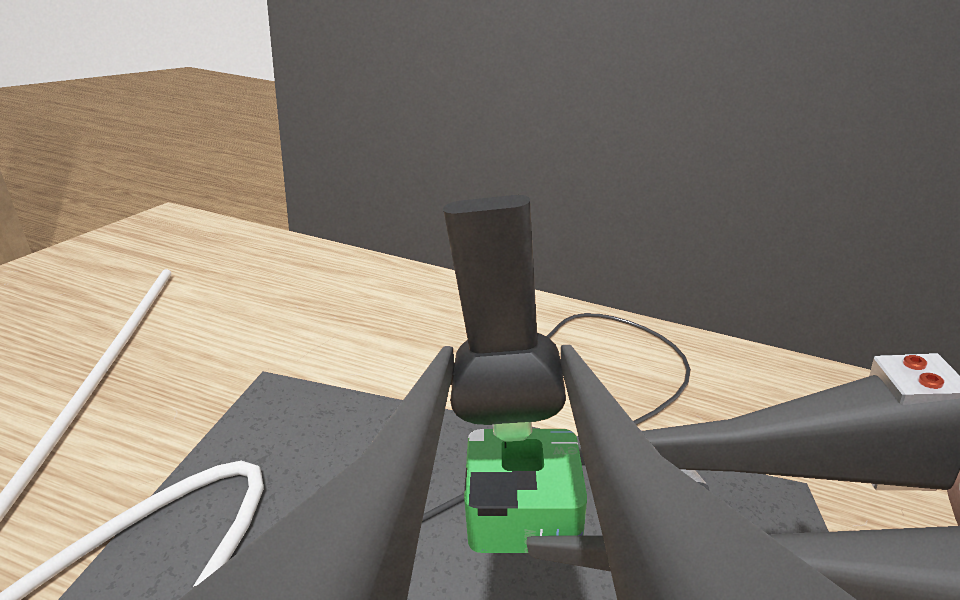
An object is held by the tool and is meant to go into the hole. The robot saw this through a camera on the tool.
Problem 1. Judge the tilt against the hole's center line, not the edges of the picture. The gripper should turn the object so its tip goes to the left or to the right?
So the tip goes to the left.

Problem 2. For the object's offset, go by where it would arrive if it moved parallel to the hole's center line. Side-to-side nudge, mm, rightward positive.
2.4 mm
